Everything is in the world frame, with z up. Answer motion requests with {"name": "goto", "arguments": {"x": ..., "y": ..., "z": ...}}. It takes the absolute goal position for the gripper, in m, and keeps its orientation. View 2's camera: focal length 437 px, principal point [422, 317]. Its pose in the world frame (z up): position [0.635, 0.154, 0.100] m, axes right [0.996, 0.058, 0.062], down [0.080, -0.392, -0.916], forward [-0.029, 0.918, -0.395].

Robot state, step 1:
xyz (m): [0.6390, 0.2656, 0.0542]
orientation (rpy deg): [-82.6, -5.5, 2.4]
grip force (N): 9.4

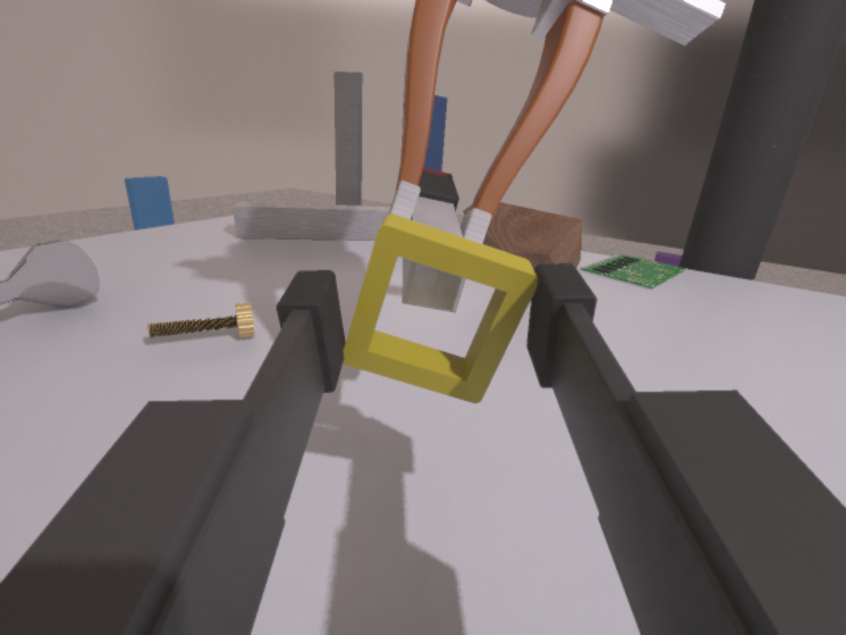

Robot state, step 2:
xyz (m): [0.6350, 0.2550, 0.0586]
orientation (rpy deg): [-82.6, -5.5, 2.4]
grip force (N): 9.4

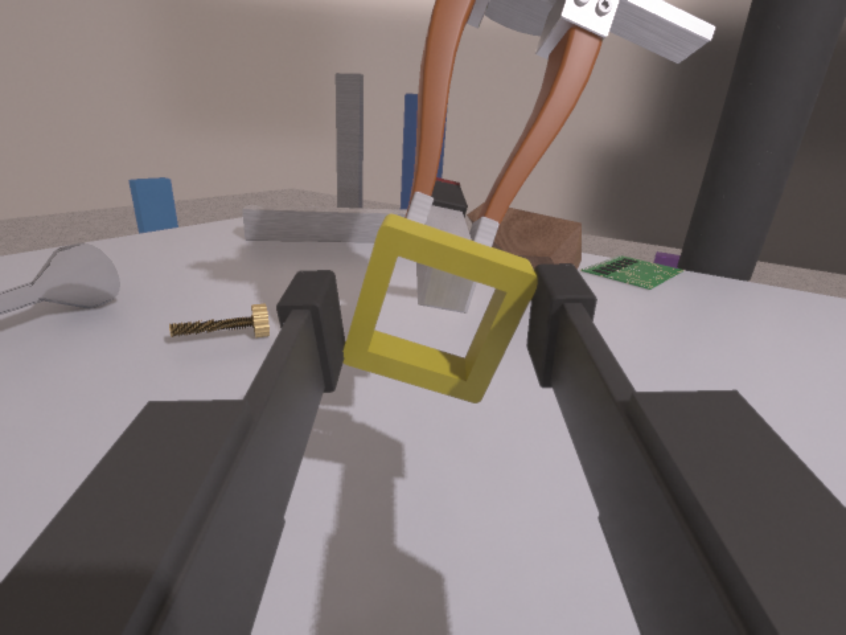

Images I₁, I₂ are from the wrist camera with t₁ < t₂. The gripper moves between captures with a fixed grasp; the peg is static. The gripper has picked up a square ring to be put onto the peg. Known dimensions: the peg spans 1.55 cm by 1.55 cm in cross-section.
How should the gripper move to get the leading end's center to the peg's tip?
{"name": "goto", "arguments": {"x": 0.6387, "y": 0.2683, "z": 0.0580}}
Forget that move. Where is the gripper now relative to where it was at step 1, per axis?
[-0.0040, -0.0106, 0.0044]
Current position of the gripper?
[0.6350, 0.2550, 0.0586]
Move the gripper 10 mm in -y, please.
{"name": "goto", "arguments": {"x": 0.6350, "y": 0.2450, "z": 0.0586}}
